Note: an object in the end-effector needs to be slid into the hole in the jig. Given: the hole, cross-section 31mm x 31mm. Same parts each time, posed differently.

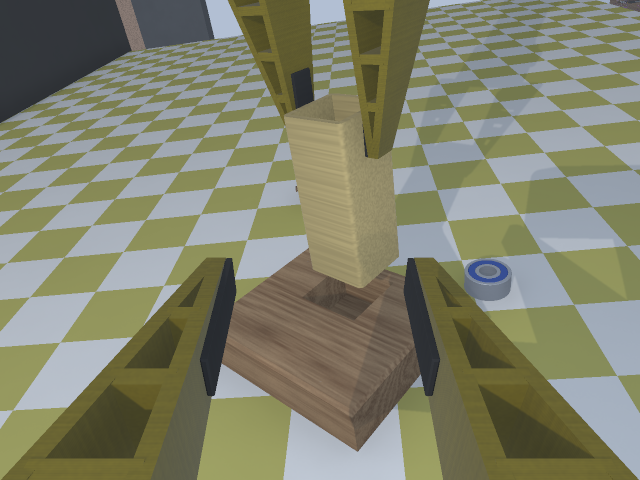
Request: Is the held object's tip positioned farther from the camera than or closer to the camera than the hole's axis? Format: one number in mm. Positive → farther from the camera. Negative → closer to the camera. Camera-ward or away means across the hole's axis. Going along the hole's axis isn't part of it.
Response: +3.6

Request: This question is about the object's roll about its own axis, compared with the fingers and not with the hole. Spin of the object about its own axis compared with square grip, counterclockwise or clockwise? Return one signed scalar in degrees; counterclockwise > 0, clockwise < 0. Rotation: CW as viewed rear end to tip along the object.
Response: -3

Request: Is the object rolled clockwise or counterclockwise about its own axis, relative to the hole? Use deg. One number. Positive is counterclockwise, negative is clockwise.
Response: -1

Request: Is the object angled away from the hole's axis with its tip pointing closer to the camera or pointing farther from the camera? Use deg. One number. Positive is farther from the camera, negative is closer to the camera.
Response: 0
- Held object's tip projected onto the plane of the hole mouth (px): (358, 284)
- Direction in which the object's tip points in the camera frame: [0.15, 0.84, 0.52]

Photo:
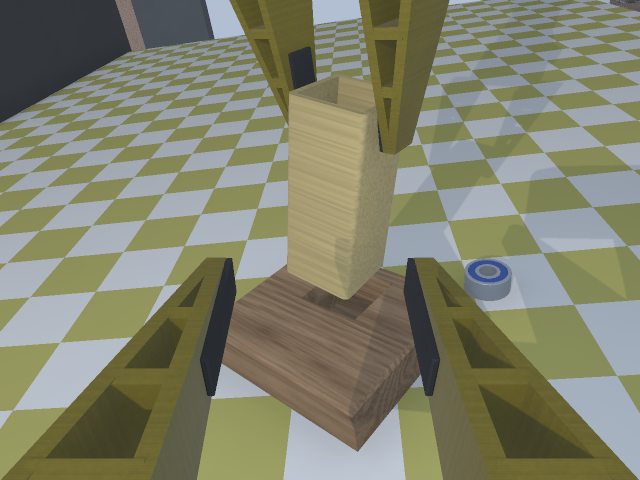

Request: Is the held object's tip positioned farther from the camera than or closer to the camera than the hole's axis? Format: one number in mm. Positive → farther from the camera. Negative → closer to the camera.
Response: -17.0

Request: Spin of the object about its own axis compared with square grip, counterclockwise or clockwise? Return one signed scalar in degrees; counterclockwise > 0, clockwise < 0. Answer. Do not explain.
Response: +6

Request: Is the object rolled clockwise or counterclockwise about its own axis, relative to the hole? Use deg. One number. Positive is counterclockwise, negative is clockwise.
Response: +5

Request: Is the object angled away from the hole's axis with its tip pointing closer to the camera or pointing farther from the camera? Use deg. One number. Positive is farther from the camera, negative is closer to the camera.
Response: +3
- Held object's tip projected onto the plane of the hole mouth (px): (342, 314)
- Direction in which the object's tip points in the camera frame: [-0.05, 0.82, 0.57]

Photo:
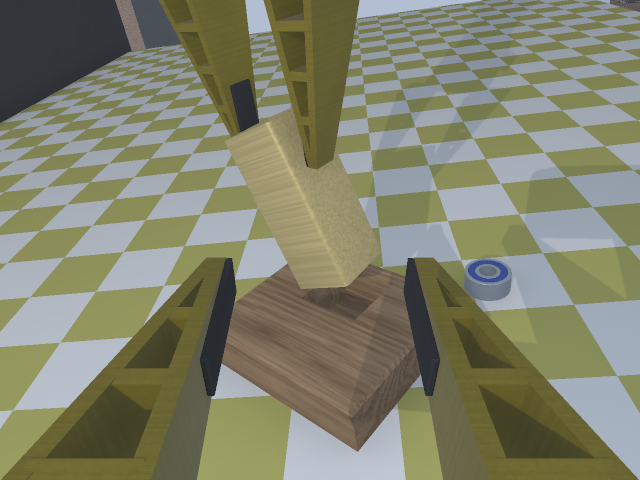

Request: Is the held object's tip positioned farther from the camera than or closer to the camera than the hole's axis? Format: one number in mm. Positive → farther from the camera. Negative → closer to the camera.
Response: -2.1

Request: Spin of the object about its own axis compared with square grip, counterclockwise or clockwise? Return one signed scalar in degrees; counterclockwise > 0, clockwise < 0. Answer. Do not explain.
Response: +5

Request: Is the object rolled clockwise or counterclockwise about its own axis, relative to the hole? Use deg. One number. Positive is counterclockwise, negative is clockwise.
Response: +5

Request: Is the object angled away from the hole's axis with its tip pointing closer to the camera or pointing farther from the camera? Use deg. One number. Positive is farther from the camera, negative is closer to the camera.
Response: -13
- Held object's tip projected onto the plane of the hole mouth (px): (344, 293)
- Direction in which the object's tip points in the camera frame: [0.42, 0.86, 0.29]

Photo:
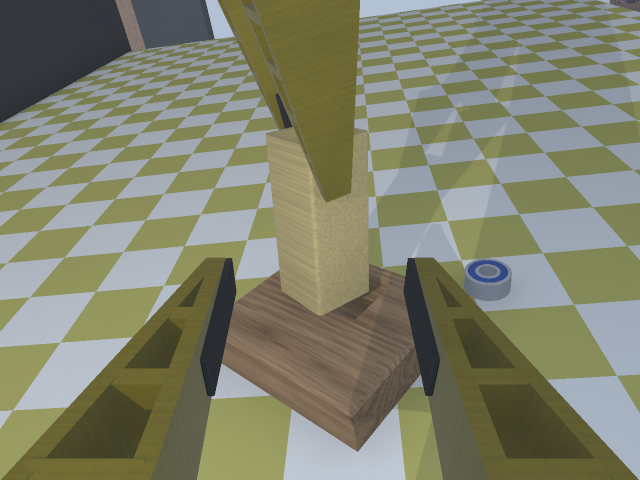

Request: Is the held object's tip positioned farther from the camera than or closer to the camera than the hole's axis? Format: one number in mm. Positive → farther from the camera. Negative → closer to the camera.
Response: -3.8

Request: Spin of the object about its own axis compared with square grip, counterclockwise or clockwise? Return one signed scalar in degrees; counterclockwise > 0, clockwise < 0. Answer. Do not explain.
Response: +20

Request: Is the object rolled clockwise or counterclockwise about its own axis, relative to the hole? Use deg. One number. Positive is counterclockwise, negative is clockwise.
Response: -10

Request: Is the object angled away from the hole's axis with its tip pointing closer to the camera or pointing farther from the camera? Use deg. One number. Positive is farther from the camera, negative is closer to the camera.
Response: -5
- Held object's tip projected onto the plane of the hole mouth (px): (326, 298)
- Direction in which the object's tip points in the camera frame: [0.05, 0.90, 0.44]

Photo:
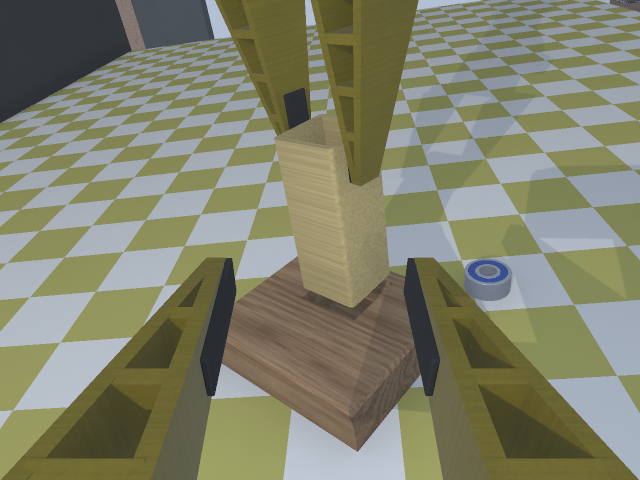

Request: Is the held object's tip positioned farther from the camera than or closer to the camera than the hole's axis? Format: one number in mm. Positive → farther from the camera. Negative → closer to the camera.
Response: +0.3

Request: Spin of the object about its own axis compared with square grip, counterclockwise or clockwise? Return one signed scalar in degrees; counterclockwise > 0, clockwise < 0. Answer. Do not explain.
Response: +8

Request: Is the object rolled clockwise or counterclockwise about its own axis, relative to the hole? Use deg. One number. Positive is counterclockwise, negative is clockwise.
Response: 0

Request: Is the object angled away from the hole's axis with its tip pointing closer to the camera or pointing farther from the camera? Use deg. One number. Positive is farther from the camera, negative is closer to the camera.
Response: 0
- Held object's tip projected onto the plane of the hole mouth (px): (348, 289)
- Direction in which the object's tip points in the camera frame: [0.14, 0.84, 0.53]

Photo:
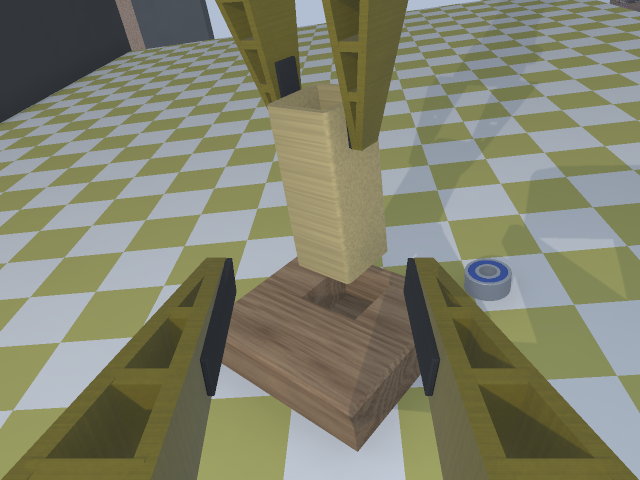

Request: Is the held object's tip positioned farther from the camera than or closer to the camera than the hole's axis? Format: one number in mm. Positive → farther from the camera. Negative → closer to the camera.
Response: 0.0

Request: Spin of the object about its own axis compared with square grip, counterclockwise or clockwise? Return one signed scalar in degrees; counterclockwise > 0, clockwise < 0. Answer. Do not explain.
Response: 0

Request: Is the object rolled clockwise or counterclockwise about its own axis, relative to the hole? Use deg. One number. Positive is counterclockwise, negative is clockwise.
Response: 0

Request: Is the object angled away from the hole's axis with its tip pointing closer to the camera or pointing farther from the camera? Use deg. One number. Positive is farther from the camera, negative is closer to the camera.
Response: 0
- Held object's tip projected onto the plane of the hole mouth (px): (347, 290)
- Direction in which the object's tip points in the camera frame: [0.14, 0.84, 0.52]
